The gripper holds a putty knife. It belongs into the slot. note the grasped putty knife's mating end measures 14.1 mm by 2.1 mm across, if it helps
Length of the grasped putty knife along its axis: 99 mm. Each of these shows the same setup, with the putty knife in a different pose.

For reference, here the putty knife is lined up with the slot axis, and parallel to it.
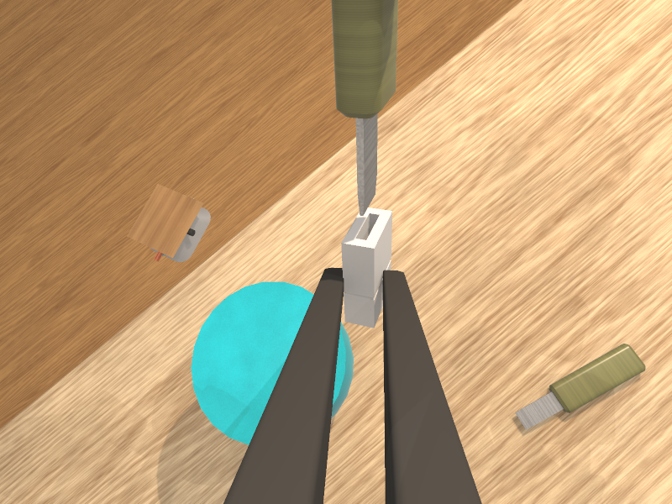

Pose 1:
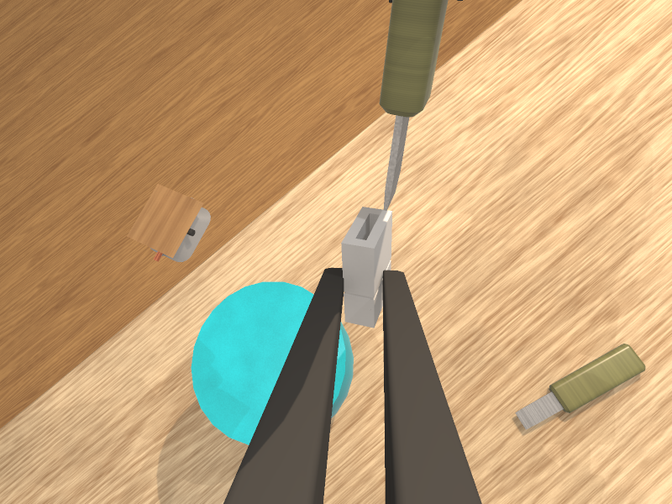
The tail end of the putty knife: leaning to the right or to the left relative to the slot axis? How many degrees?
Right, 7°
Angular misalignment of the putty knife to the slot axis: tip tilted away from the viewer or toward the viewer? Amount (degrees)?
Toward, 2°
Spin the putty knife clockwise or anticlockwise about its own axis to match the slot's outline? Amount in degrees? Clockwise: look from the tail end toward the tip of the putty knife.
Clockwise, 2°
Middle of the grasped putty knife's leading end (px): (389, 201)
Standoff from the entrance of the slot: 5 mm
